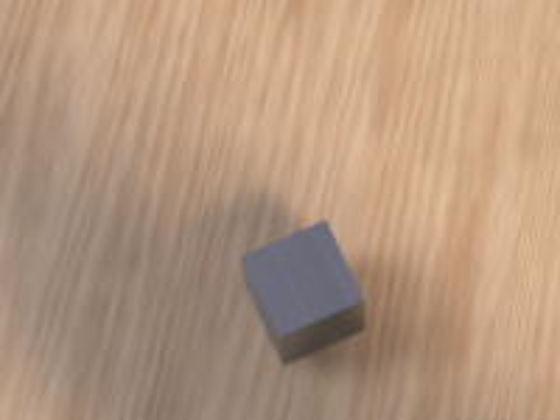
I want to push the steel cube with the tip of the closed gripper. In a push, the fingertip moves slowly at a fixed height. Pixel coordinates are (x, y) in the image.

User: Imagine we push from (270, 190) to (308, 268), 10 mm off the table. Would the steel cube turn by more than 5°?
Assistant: Yes

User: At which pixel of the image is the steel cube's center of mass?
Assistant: (303, 293)

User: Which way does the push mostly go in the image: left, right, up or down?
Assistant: down
